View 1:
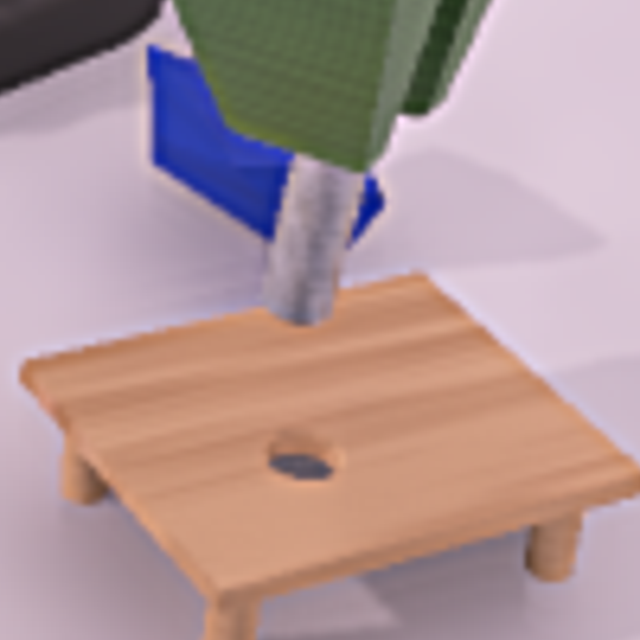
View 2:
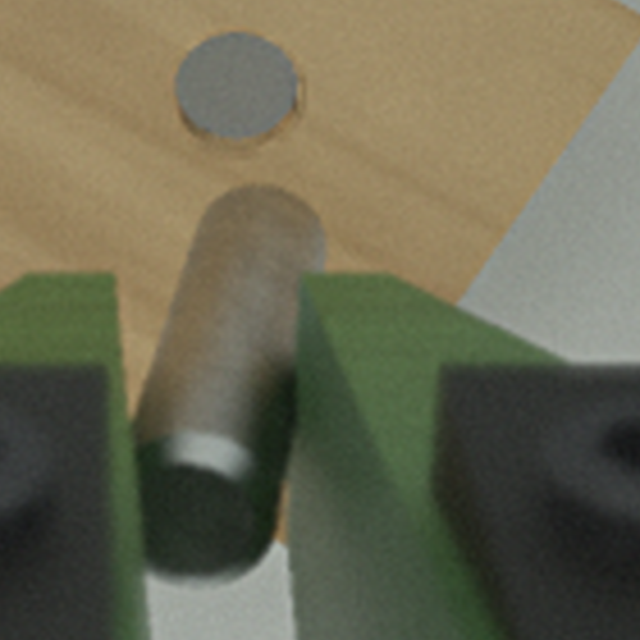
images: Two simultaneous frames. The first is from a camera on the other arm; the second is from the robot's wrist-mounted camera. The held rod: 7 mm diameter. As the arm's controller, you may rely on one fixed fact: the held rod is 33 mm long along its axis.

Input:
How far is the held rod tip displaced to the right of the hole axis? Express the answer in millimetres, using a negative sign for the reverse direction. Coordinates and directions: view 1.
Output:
-2.8

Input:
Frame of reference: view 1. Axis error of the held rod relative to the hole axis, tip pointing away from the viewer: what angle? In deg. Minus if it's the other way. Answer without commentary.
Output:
-3

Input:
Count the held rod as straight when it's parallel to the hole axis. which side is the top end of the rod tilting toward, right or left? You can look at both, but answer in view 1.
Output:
right

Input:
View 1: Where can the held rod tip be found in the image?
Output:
(294, 312)

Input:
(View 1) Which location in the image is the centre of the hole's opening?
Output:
(303, 455)

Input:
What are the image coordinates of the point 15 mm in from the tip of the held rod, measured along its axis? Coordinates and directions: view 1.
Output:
(328, 173)

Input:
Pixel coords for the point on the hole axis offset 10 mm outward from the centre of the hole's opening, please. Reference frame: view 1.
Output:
(315, 370)

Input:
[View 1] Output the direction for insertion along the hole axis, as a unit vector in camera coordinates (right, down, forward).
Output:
[-0.08, 0.86, 0.50]

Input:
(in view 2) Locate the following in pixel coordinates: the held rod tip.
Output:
(261, 241)

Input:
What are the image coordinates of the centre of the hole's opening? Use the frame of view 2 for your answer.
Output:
(236, 94)

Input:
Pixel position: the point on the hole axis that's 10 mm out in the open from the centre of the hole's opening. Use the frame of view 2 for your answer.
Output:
(234, 155)

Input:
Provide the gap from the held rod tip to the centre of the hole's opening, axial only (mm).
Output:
16.4 mm

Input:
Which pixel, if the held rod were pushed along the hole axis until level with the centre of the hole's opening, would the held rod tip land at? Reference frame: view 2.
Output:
(261, 133)

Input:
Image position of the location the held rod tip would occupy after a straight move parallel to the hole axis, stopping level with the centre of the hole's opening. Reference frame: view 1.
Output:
(274, 453)

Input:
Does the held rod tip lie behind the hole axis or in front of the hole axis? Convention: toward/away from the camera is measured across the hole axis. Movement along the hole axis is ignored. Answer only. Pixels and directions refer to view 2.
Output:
Behind

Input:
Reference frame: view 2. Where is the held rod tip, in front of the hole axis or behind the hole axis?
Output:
Behind
